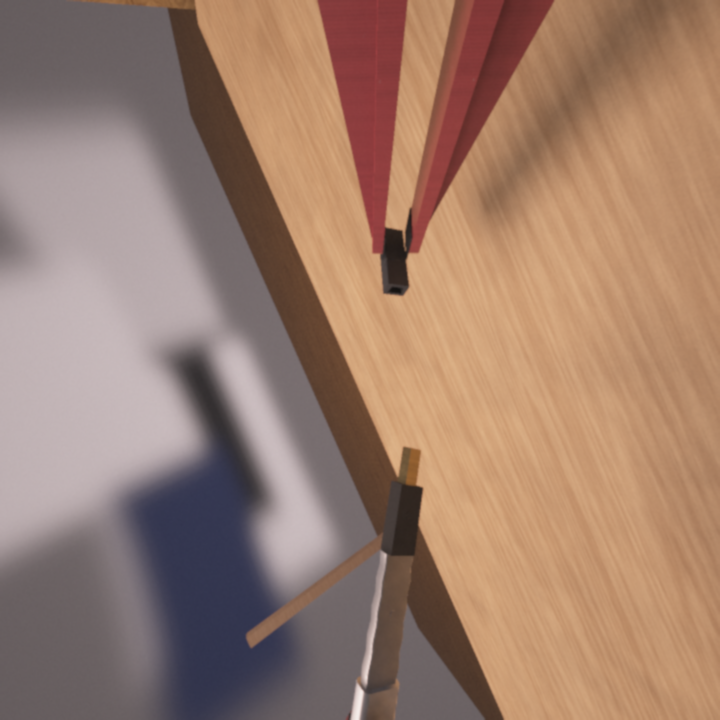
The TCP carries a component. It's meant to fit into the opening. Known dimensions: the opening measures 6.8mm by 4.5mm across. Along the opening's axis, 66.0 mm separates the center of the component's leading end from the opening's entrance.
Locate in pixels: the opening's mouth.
[396, 290]
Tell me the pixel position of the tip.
[412, 448]
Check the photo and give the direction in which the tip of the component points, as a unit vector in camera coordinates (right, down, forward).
[0.20, -0.94, 0.28]
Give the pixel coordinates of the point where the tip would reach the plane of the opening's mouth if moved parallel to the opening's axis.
[396, 290]
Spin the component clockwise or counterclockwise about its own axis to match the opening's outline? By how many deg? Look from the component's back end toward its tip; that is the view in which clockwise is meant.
Can't tell exactly from this view: probably between 4° clockwise and 24° counterclockwise. I'd look again from closer, or from another side.
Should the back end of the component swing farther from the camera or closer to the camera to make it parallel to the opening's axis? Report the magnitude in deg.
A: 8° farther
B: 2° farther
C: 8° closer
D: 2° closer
D
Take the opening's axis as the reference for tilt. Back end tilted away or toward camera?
away
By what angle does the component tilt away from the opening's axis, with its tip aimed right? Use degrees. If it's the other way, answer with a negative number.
14
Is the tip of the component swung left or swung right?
It's swung right.
